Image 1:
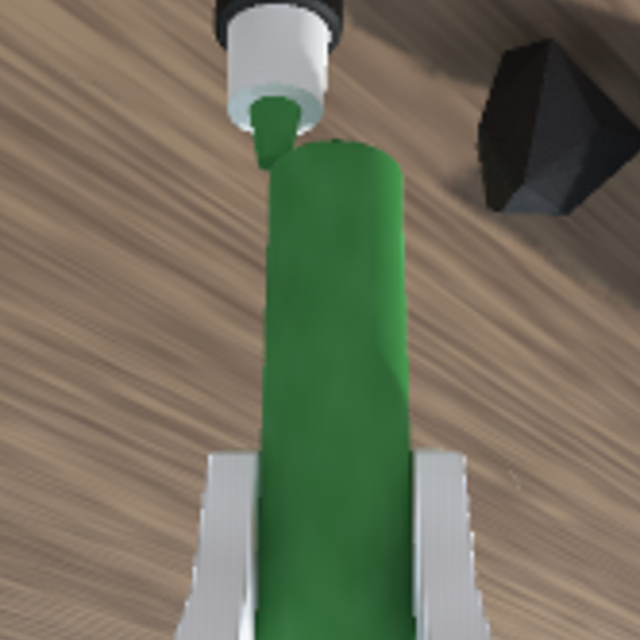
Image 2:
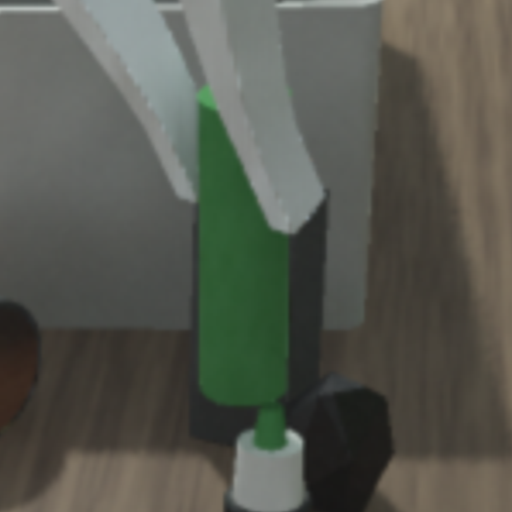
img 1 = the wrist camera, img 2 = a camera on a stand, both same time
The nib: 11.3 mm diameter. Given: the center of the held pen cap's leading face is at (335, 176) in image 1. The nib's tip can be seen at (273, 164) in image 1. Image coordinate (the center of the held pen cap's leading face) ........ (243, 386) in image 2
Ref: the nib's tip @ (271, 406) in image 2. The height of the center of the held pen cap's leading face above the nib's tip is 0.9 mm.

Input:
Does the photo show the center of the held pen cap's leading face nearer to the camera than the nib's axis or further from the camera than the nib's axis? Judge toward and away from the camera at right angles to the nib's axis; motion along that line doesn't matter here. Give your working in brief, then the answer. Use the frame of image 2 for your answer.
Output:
Image 2: leading end at (243, 386), nib at (271, 406)
Image 1: leading end at (335, 176), nib at (273, 164)
Let g be the gap along the axis, d the offset away from image 2's camera, and s the offset to the right in image 2
s ≈ -4.5 mm
In image 2 it looks 3.0 mm out along the axis: 0.88 g + 0.47 d = 3.0
In image 1 it looks 6.5 mm across the axis (right is positive): 0.66 d - 0.75 s = 6.5
Solving: g = 0.9 mm, d = 4.7 mm
=> further
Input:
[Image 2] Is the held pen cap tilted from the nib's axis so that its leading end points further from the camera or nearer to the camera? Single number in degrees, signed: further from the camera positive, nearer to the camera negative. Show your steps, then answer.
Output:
If it were straight, the held pen cap would be seen about 62° from end-on
It's seen about 61° from end-on
Its back end leans 62 - 61 = 1° nearer to the camera, so its leading end points further from the camera
=> 1
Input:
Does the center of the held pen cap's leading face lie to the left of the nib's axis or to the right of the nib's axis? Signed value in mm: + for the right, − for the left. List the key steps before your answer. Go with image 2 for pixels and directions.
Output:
Leading end at (243, 386), nib at (271, 406)
Gap along the axis ≈ 0.9 mm
Pushed straight on, it lands at (243, 391)
Its miss has a component of 28.9 px to the left
Scale that way ≈ 6.35 px/mm
Offset = 28.9 / 6.35 = 4.6 mm
=> -4.6
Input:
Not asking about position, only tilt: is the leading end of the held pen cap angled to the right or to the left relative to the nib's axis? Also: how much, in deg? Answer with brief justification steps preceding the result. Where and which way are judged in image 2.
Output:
Leading end at (243, 386)
30 mm back along its center line: (243, 219)
If it were straight, that would be at (249, 217)
The difference has a component of 5.6 px to the left
At about 6.54 px/mm, that's 5.6 / 6.54 = 0.9 mm
Its back end leans asin(0.9 / 30) = 2° that way, so its leading end points to the right
=> right, 2°
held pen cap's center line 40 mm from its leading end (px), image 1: (335, 552)
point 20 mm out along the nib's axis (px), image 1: (267, 339)
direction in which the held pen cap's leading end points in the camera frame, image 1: [-0.01, -0.80, 0.60]
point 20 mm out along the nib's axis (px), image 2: (276, 294)
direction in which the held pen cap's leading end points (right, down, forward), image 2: [0.11, 0.87, 0.48]
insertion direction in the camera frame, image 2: [0.08, 0.88, 0.47]
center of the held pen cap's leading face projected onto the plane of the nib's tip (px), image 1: (335, 168)
